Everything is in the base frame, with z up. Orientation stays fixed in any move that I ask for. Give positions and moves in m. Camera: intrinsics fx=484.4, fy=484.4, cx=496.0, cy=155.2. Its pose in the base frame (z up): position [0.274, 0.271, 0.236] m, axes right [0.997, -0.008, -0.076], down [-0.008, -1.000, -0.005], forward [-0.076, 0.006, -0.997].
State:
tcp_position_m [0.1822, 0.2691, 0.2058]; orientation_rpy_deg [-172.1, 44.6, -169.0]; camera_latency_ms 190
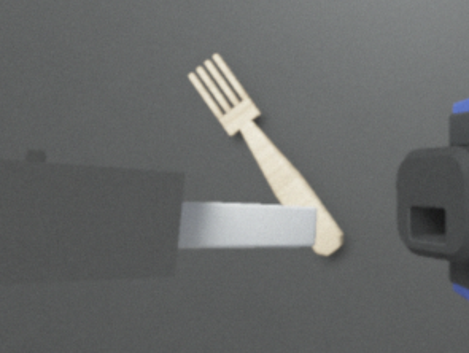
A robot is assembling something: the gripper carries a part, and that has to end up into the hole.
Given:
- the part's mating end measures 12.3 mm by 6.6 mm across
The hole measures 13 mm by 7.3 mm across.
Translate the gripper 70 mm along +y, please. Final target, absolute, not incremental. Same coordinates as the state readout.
[0.1822, 0.3391, 0.2058]
